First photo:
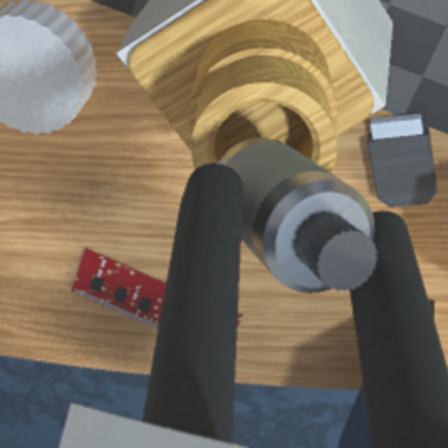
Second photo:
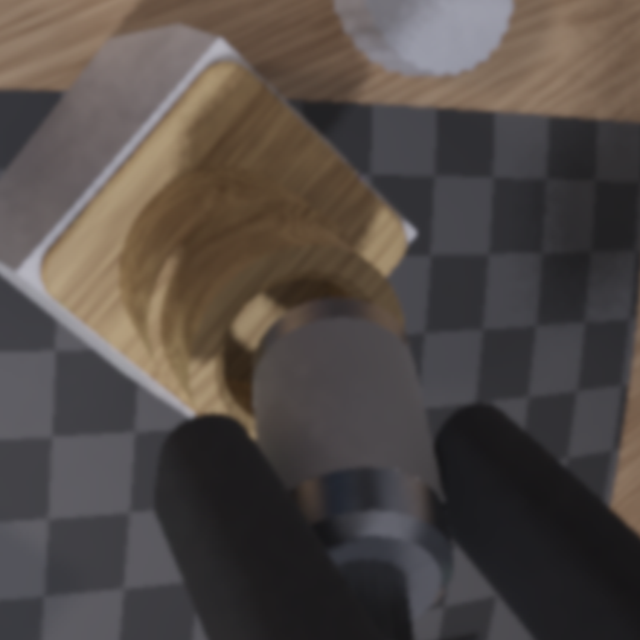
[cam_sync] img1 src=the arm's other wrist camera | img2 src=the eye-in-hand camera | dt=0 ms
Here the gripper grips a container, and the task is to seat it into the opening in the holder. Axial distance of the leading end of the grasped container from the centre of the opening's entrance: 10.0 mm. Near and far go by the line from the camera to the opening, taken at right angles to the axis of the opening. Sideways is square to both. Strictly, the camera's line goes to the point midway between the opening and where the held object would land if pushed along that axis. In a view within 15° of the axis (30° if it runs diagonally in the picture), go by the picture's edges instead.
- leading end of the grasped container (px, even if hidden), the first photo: (256, 182)
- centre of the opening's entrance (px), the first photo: (263, 150)
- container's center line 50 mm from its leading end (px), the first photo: (332, 248)
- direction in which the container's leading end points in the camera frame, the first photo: [-0.28, -0.12, 0.95]
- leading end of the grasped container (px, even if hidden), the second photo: (330, 354)
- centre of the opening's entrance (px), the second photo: (300, 358)
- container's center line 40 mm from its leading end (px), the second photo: (355, 557)
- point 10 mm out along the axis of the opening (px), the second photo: (323, 382)
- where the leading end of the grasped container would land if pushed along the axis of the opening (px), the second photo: (307, 331)
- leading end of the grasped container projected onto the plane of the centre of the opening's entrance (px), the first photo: (256, 164)
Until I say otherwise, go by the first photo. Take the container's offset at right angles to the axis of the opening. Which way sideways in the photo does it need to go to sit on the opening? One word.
right
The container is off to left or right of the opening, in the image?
Left
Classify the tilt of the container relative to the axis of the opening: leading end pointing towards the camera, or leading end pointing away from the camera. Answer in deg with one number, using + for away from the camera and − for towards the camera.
13
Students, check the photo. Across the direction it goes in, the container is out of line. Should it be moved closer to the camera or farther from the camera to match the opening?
Closer
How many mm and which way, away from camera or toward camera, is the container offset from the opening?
4 mm away from the camera.
